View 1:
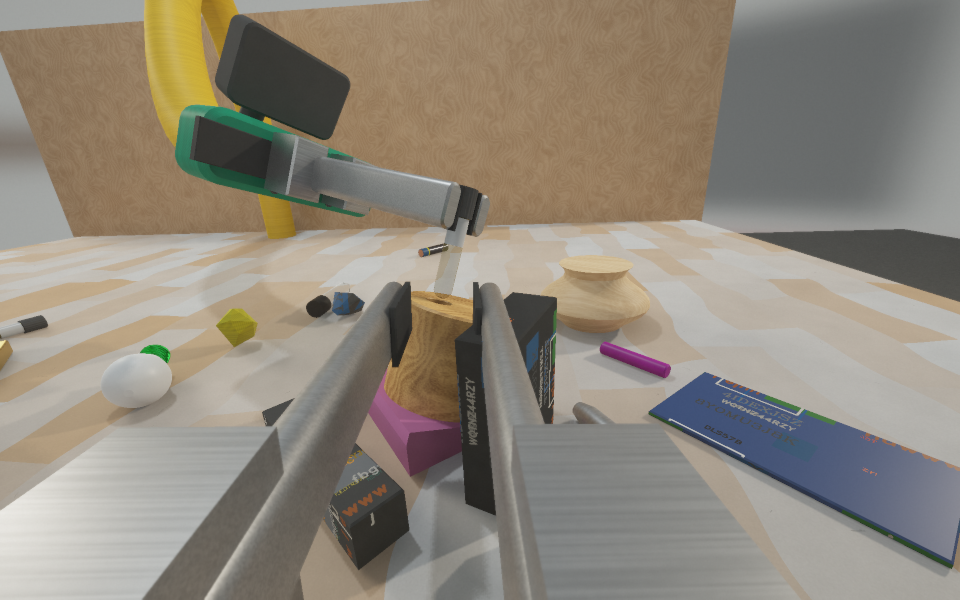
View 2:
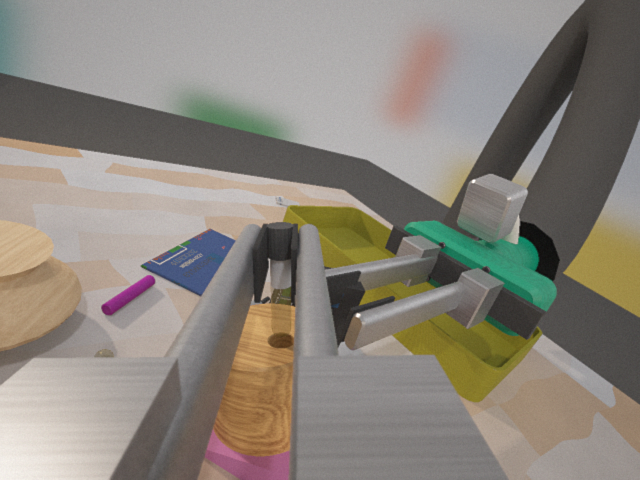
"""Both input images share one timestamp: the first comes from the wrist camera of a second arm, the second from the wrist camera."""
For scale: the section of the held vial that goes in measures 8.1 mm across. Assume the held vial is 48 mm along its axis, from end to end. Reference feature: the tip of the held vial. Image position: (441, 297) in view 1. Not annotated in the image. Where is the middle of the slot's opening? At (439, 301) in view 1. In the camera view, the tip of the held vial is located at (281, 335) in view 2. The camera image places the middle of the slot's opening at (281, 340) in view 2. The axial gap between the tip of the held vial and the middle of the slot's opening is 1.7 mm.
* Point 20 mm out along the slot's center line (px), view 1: (449, 256)
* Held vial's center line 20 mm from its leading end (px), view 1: (451, 253)
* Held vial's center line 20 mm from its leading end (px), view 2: (280, 292)
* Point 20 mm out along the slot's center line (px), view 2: (280, 296)
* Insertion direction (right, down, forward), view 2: [-0.02, 0.95, 0.31]
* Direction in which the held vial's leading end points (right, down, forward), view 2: [-0.02, 0.95, 0.31]
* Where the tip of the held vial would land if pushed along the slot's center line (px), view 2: (281, 339)
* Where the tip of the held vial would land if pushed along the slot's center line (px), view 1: (440, 301)
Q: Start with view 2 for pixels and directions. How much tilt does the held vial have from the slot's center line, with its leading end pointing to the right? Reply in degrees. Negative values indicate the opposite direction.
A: 0
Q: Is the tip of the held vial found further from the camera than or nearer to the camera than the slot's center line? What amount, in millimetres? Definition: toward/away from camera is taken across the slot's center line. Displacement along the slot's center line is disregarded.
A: Further, 0.6 mm
